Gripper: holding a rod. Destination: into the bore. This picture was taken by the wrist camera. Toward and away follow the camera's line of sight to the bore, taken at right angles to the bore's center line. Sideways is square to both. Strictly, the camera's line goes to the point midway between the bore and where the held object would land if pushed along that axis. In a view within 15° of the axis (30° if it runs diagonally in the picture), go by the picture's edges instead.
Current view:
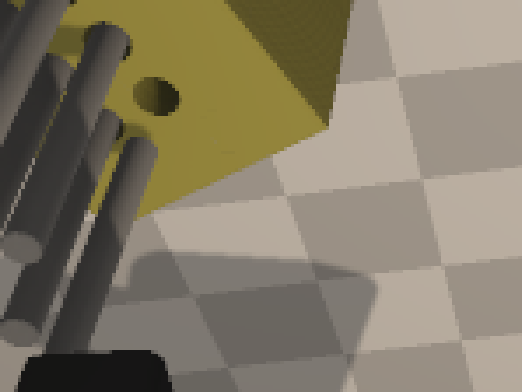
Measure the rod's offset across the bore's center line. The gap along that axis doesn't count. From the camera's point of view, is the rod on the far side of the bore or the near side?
The far side

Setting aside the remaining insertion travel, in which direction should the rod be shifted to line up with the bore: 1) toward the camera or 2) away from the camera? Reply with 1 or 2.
1

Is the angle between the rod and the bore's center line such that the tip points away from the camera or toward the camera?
Toward

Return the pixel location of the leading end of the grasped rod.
(141, 147)

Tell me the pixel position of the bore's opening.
(156, 96)

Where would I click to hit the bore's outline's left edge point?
(133, 87)

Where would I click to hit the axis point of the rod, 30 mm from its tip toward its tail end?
(72, 331)

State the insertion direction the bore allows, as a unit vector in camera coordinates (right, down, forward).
[0.02, -0.69, 0.73]

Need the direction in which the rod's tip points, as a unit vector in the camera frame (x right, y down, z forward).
[0.07, -0.74, 0.66]

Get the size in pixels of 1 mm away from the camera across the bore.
6.3

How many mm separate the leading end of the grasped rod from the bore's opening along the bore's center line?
2 mm

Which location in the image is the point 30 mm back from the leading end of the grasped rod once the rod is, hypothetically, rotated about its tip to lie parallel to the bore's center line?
(81, 316)
